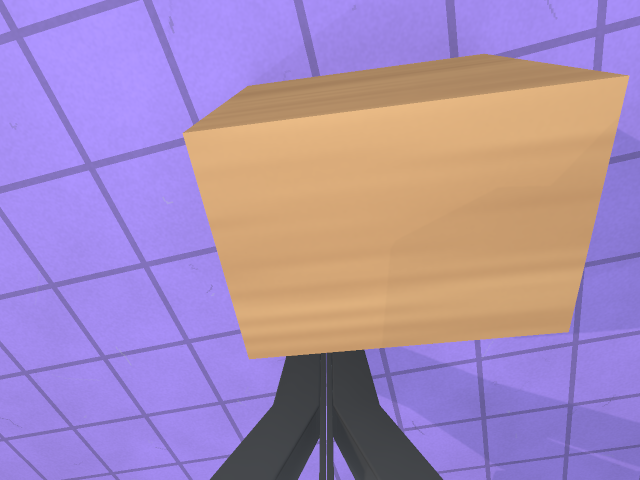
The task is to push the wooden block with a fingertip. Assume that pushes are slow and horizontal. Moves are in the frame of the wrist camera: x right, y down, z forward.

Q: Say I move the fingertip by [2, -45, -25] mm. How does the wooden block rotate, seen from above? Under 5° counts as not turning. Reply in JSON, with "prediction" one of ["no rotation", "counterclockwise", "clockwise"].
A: {"prediction": "clockwise"}

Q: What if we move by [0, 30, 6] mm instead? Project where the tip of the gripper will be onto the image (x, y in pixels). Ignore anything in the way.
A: [325, 465]
